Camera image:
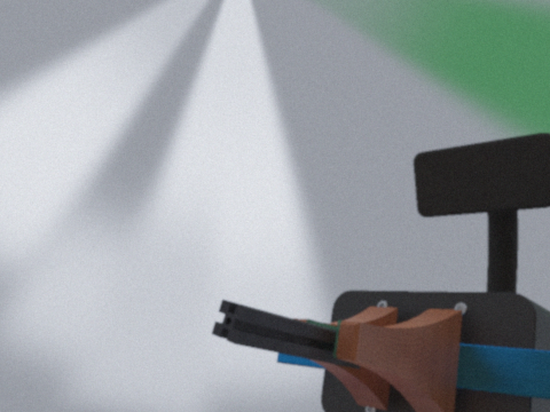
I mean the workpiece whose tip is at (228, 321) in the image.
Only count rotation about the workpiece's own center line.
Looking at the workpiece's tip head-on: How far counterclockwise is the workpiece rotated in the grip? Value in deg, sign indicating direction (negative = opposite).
-12.0
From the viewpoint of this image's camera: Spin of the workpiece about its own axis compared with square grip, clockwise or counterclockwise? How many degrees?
clockwise, 12.0°
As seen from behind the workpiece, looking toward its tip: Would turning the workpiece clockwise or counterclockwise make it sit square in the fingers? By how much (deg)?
clockwise, 12.0°
